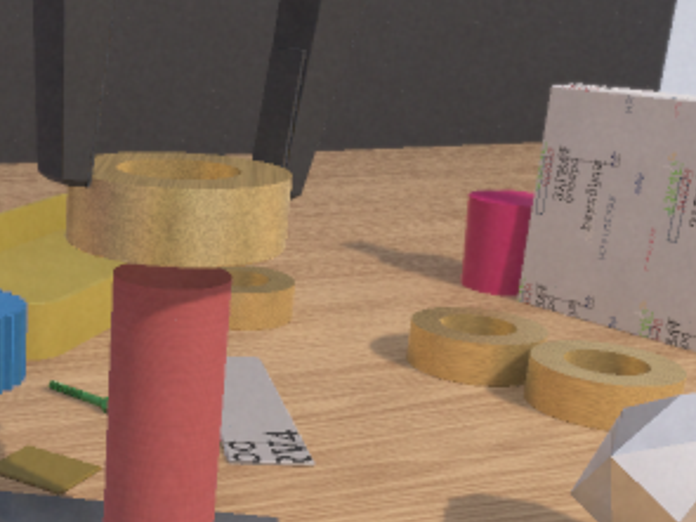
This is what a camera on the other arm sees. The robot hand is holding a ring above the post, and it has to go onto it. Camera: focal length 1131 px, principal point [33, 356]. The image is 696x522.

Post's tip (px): [172, 273]
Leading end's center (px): [174, 241]
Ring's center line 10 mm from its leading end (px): [177, 189]
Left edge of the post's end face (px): [113, 271]
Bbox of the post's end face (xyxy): [113, 259, 231, 289]
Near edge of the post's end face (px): [171, 289]
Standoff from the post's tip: 6.5 mm
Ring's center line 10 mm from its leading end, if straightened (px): [177, 189]
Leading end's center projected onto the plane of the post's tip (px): [172, 274]
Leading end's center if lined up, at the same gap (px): [174, 241]
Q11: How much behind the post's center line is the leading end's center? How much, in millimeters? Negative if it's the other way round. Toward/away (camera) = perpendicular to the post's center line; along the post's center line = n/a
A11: -0.1
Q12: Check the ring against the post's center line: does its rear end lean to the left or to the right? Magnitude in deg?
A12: 0°
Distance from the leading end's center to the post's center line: 0.1 mm
